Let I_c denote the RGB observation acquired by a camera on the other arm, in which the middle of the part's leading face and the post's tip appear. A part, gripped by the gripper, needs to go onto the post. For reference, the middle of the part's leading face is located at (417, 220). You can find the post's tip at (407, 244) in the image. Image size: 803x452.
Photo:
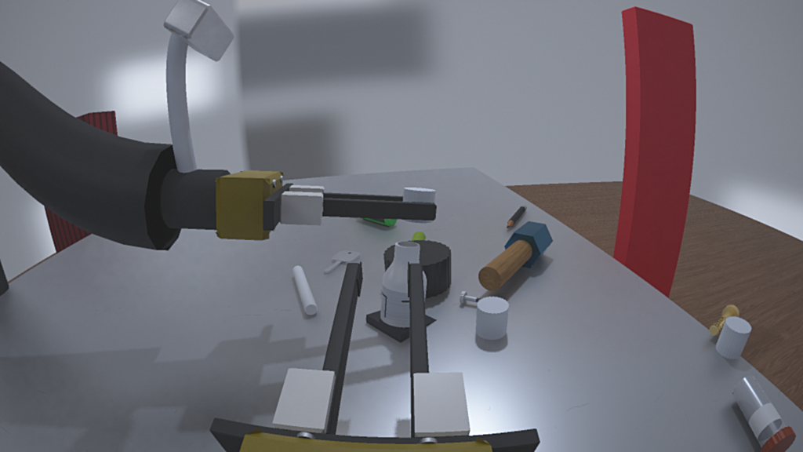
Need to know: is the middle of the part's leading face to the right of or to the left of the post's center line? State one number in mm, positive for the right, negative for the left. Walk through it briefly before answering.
Leading end at (417, 220), post at (407, 244)
Gap along the axis ≈ 16.2 mm
Pushed straight on, it lands at (415, 242)
Its miss has a component of 7.4 px to the right
Scale that way ≈ 1.44 px/mm
Offset = 7.4 / 1.44 = 5.1 mm
Answer: +5.1
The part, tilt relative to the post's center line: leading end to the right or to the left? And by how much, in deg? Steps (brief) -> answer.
Leading end at (417, 220)
20 mm back along its center line: (419, 191)
If it were straight, that would be at (419, 191)
The difference has a component of 0.0 px to the right
At about 1.46 px/mm, that's 0.0 / 1.46 = 0.0 mm
Its back end leans asin(0.0 / 20) = 0° that way
Answer: 0°
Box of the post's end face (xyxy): [395, 241, 420, 247]
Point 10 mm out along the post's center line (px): (408, 230)
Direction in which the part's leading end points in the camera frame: [-0.08, 0.98, 0.18]
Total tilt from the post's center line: 0°
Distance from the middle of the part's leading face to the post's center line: 8.1 mm
